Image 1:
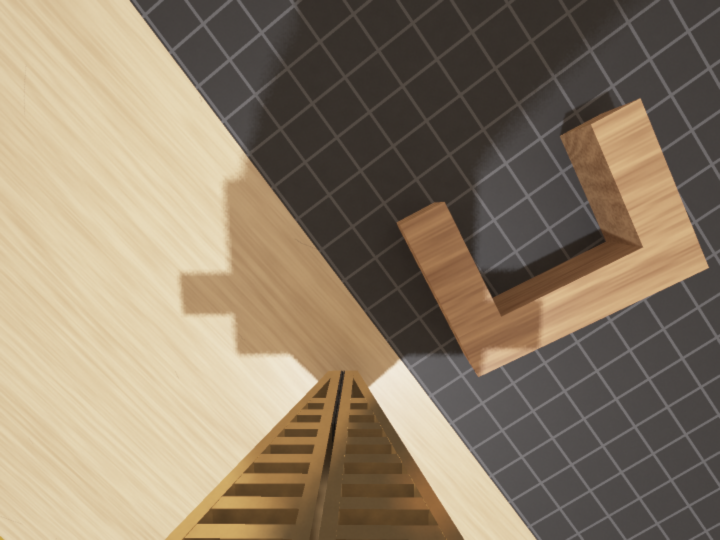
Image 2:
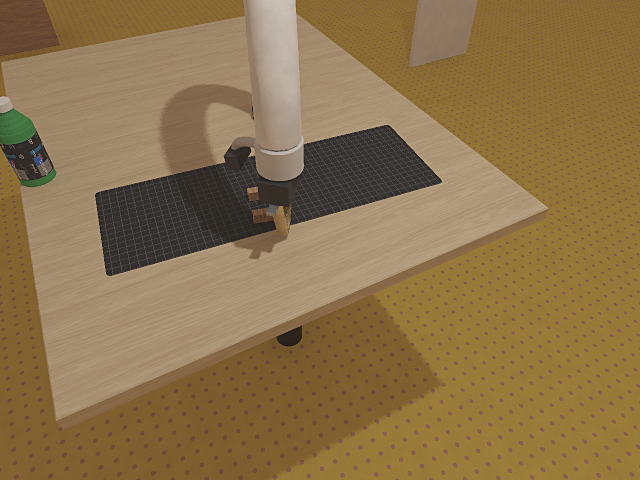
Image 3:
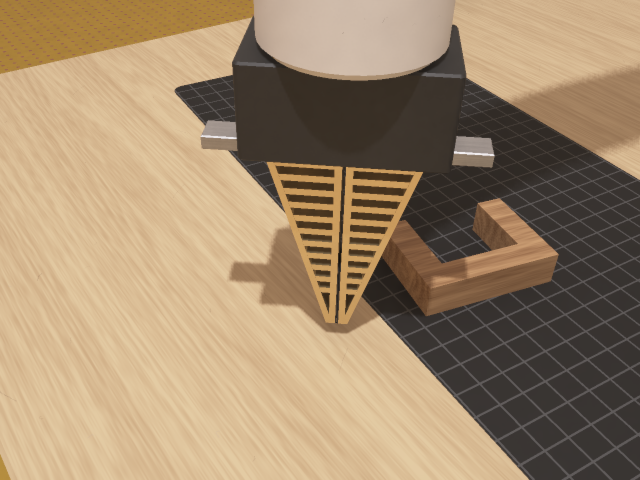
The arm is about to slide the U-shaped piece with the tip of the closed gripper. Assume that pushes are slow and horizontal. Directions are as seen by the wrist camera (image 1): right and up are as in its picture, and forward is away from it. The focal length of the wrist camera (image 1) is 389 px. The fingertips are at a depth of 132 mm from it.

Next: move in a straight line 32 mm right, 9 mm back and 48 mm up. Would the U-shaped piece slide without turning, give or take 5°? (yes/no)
no
